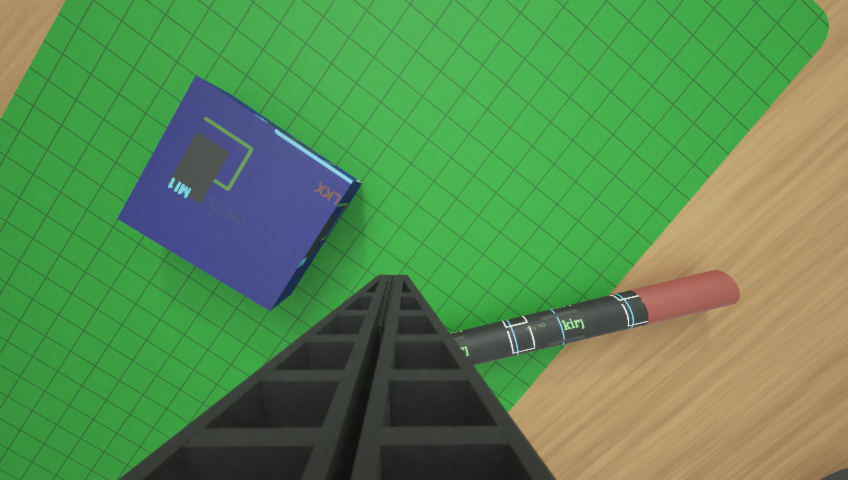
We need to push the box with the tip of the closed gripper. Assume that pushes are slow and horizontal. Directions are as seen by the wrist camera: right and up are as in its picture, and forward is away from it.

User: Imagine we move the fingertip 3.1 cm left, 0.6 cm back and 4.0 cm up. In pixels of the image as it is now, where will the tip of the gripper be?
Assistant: (315, 189)

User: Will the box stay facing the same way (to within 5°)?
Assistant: No.

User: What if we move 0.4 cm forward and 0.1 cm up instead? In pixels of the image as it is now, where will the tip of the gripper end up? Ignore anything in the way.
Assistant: (394, 282)

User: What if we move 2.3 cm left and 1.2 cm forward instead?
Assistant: (345, 283)
